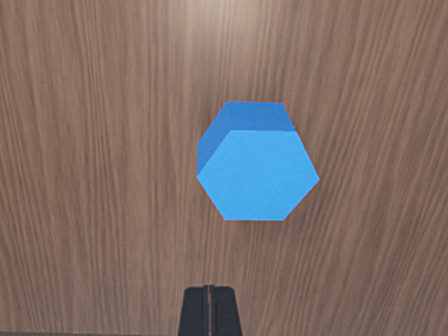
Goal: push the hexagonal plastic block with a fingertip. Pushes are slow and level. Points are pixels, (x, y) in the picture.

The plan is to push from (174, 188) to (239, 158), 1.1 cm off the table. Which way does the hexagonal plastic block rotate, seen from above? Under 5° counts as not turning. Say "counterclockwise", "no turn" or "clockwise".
no turn

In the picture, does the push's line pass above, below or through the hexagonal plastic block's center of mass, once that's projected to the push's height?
Through it

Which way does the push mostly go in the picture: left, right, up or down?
right
